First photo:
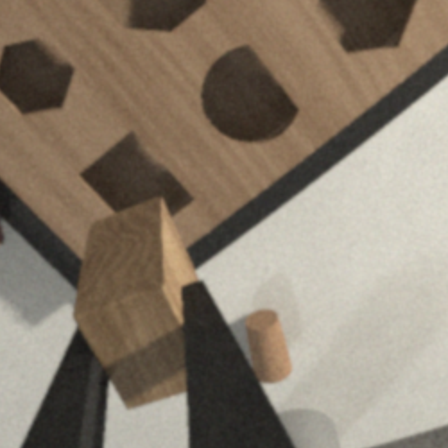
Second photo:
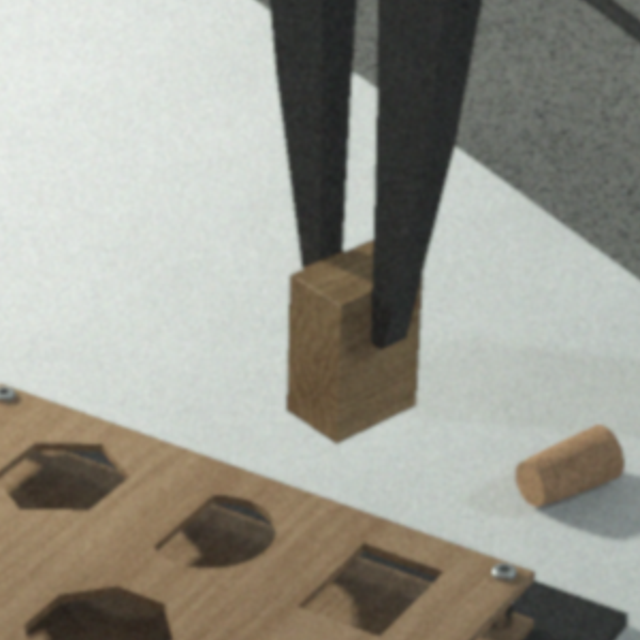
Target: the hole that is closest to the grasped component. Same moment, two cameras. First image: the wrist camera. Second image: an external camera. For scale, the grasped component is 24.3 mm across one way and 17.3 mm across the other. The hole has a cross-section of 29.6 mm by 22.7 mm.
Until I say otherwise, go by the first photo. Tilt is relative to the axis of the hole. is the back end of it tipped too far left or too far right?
left
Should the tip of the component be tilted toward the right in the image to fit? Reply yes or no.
no
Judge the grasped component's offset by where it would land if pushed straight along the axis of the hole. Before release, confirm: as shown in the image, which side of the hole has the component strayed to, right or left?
Right
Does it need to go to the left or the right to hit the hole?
left
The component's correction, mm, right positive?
-1.9 mm
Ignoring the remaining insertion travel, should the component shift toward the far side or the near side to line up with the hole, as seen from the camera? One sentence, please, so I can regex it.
It should shift toward the far side.
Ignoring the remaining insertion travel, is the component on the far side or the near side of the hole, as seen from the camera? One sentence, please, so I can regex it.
It is on the near side.
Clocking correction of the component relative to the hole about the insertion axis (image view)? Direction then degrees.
CCW 16.7 deg
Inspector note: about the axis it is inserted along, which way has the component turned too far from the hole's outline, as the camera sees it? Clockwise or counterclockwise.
clockwise
